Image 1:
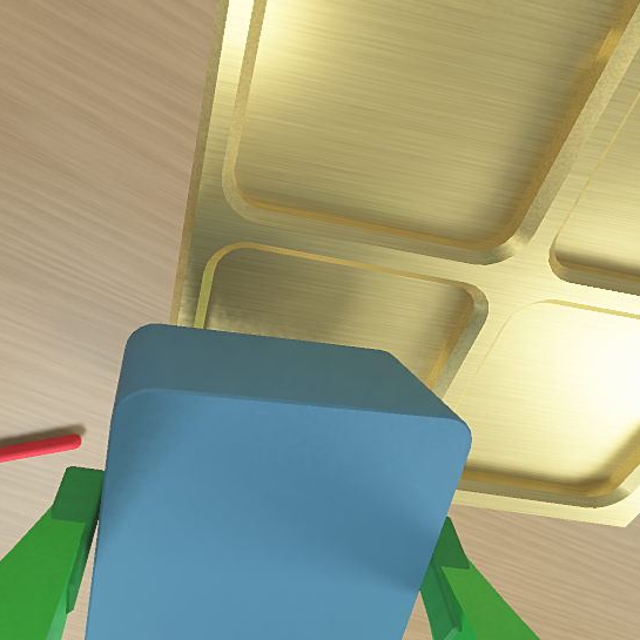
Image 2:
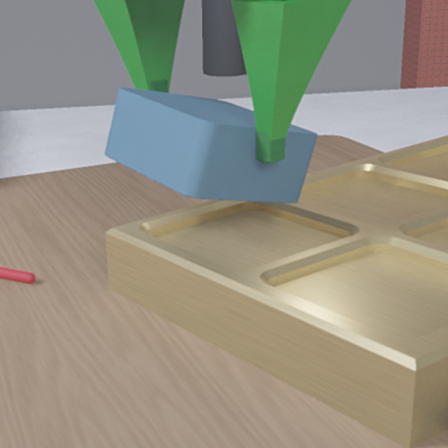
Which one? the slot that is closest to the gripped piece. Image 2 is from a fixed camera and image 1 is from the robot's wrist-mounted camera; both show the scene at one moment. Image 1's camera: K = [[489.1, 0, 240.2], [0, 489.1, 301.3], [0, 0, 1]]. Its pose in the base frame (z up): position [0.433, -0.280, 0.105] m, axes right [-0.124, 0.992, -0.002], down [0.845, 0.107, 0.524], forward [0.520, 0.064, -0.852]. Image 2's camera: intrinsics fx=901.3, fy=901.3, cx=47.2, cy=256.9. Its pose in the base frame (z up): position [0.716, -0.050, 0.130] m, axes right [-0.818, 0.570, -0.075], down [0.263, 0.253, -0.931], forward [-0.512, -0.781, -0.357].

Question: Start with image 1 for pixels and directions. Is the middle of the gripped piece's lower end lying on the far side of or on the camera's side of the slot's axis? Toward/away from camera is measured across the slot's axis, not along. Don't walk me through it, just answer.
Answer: Far side
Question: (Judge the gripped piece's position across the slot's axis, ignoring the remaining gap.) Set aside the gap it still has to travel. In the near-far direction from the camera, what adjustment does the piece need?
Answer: Move it nearer the camera.
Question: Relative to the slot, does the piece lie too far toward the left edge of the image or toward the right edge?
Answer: It lies too far toward the left edge.
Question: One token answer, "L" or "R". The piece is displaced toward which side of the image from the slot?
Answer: L
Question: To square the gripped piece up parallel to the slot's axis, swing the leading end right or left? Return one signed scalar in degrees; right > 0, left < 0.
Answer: 10
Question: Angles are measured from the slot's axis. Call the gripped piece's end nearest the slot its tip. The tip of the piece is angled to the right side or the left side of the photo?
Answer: It is angled to the left side.
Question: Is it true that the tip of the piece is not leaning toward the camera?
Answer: Yes
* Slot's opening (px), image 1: [318, 378]
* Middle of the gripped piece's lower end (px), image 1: [248, 459]
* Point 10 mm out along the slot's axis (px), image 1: [325, 411]
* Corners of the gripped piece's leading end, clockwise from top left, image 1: [128, 319], [405, 352], [341, 567], [98, 561]
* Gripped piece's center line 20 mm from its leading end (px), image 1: [269, 538]
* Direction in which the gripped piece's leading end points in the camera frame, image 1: [-0.15, -0.31, 0.94]
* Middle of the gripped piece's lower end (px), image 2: [199, 178]
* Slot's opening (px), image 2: [246, 228]
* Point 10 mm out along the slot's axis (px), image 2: [246, 200]
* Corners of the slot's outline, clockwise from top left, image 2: [137, 226], [251, 195], [361, 229], [240, 269]
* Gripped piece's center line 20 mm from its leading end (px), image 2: [214, 121]
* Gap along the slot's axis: 16.7 mm
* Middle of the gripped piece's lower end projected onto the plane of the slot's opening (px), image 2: [200, 224]
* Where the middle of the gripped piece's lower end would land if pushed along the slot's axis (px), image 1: [247, 398]
